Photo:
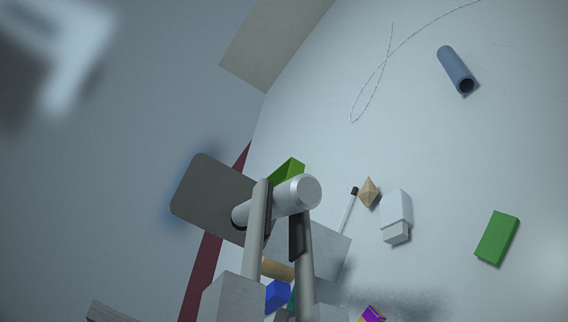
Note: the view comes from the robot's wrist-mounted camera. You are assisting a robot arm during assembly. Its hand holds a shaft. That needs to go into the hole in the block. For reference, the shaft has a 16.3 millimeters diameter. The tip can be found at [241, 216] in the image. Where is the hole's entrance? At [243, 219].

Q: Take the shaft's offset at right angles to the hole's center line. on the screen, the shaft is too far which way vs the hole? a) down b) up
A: b
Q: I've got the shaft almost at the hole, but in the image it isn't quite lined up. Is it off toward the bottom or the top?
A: top
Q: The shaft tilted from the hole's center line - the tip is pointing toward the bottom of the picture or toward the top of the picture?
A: Down
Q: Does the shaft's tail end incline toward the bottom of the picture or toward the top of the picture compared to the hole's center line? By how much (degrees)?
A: Up, 6 degrees
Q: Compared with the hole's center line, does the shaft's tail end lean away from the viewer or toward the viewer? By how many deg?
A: Away, 1 degree
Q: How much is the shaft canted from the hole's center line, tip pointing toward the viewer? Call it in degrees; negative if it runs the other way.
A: 1
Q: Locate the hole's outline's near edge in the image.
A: [231, 218]
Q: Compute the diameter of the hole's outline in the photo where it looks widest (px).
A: 25 px
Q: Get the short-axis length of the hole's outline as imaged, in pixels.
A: 24 px
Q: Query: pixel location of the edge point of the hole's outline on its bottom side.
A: [243, 231]
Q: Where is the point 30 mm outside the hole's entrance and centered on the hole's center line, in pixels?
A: [256, 219]
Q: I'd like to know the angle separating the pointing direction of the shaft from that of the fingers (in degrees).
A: 57 degrees
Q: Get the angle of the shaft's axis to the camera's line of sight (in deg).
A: 19 degrees
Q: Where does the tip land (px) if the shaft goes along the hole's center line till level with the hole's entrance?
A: [239, 216]
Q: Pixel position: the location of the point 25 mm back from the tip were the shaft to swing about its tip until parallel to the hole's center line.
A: [251, 216]
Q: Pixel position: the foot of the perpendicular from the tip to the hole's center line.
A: [245, 219]
